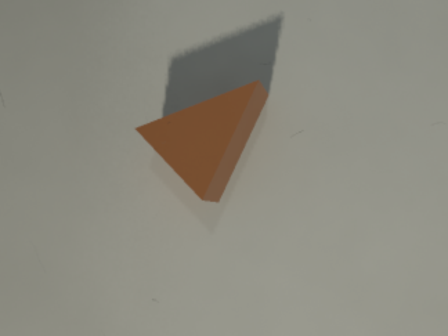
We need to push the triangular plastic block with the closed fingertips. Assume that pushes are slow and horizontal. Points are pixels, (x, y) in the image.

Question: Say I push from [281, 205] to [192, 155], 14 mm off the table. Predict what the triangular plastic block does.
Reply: It slides, and turns clockwise by about 35° (seen from above).
